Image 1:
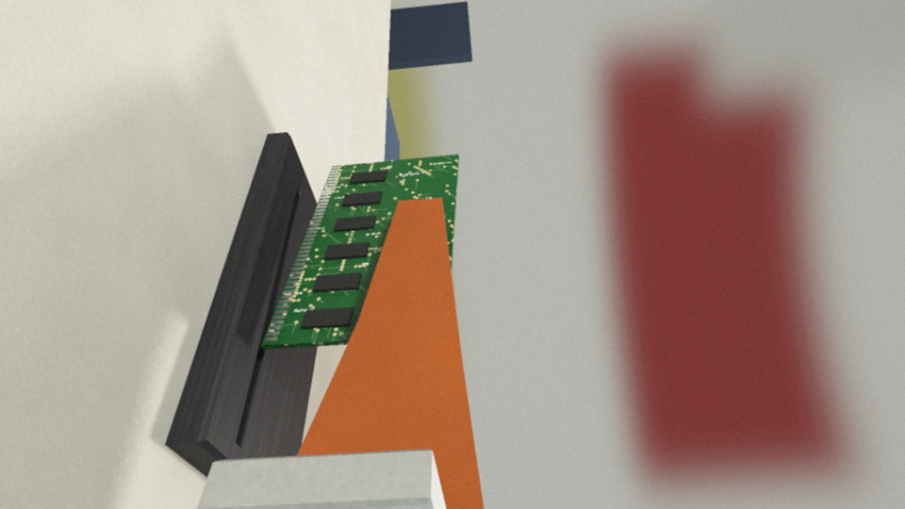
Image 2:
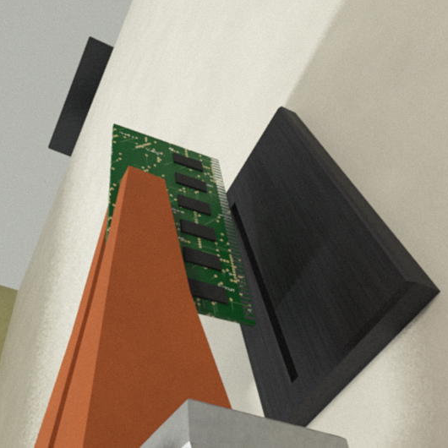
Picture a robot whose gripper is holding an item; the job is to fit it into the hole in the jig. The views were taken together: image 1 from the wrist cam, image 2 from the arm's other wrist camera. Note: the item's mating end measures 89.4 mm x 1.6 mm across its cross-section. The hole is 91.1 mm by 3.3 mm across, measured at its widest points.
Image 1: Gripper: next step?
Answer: Tilt the item's tail end 4 degrees further from the camera, pivoting on its leading end. Turn it 8 degrees anticlockwise, as seen from its tail end. Move the item 16 mm toward the bottom of the picture and 16 mm nearer to the camera. Then guide it straight in.
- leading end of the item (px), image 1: (303, 240)
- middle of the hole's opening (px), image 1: (274, 294)
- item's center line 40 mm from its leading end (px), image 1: (423, 231)
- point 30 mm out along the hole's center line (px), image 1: (373, 287)
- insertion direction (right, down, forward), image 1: [-1.00, 0.08, 0.05]
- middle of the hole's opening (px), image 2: (255, 272)
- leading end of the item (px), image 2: (233, 228)
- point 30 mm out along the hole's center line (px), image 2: (178, 244)
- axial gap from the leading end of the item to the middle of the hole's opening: 5 mm
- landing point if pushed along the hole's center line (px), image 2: (244, 232)
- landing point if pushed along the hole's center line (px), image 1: (289, 241)
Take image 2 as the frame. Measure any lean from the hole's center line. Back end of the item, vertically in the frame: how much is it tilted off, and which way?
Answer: 3°, down
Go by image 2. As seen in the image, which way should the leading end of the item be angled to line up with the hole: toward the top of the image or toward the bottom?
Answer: bottom
